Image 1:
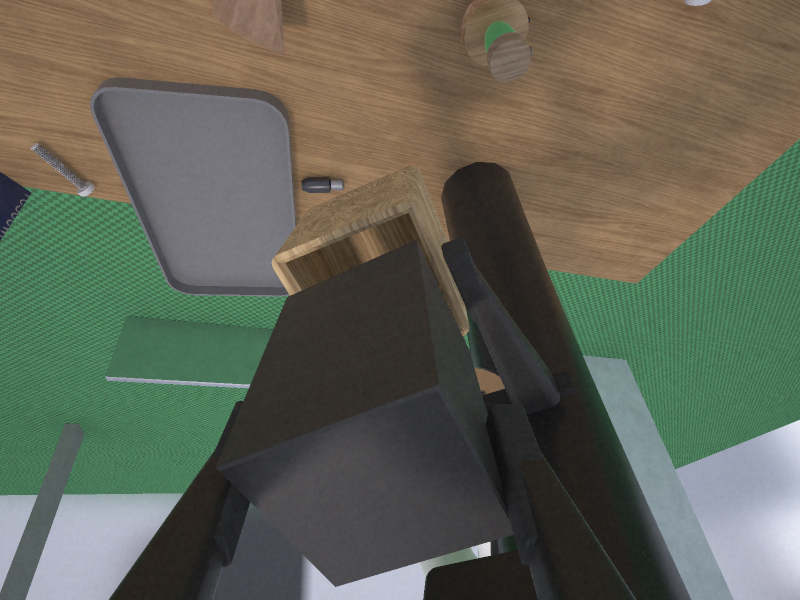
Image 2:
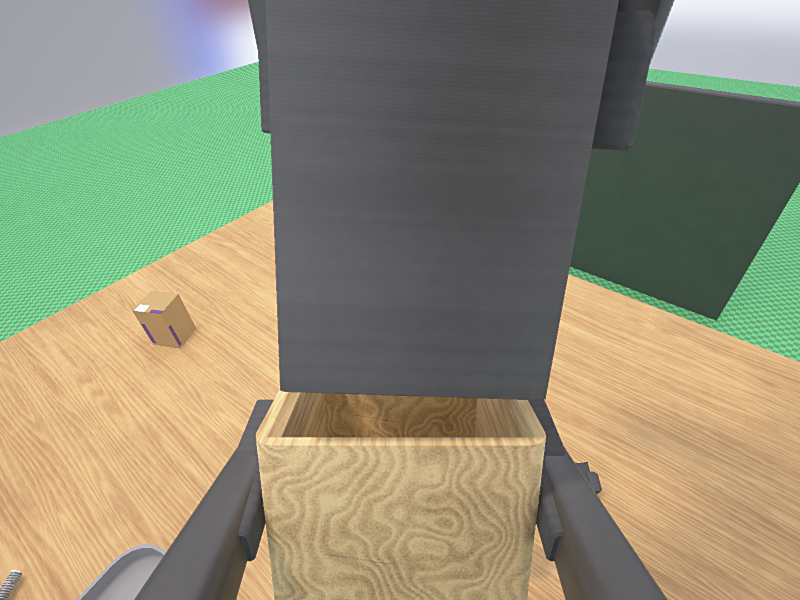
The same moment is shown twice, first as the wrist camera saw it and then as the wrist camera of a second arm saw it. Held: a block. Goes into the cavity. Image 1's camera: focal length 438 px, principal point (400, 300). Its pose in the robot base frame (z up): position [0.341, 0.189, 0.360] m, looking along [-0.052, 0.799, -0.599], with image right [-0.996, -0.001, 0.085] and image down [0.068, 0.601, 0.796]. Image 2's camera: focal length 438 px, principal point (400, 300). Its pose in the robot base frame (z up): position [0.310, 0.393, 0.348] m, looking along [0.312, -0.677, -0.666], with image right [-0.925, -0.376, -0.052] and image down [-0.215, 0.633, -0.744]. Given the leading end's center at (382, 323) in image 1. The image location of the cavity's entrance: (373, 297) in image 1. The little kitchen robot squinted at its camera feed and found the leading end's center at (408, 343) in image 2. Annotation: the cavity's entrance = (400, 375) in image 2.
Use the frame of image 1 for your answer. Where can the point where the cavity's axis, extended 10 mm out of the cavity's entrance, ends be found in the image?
(371, 310)
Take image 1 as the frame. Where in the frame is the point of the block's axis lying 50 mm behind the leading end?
(379, 421)
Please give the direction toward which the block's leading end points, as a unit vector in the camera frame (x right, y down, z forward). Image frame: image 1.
[-0.03, -0.49, 0.87]
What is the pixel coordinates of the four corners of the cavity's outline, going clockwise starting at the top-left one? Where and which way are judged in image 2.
(321, 338), (480, 338), (522, 432), (278, 432)
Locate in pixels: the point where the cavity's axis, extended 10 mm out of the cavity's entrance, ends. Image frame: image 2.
(400, 340)
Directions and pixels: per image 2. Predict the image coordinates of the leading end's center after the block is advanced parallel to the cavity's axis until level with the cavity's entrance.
(408, 386)
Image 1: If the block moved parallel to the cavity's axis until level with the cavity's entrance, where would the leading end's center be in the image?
(384, 307)
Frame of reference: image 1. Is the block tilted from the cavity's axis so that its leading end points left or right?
left
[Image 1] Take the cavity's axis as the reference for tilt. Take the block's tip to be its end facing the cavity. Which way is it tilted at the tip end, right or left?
left
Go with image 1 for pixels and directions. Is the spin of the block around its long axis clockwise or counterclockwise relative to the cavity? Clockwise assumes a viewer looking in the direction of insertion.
counterclockwise
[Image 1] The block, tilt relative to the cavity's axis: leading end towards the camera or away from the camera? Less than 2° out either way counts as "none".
none
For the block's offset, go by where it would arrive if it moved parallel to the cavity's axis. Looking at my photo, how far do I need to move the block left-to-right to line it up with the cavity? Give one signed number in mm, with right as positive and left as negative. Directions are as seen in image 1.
-4.8 mm
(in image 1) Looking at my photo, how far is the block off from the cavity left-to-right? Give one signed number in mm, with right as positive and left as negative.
+4.8 mm
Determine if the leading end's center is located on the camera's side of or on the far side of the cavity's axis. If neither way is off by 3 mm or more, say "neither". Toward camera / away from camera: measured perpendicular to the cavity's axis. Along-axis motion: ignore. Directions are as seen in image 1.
far side
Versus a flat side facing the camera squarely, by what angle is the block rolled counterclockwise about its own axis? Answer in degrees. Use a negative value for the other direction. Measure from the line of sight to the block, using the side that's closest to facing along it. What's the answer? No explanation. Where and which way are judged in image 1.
27
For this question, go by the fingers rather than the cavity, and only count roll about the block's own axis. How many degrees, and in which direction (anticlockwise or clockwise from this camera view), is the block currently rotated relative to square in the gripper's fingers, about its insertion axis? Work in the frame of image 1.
27°, anticlockwise
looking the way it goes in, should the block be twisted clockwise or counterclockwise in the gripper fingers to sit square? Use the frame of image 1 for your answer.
clockwise
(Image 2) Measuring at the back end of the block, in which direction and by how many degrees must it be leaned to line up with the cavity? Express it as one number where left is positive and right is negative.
+3°
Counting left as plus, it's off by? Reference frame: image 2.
-1.9 mm
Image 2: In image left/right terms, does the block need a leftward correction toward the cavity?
Yes
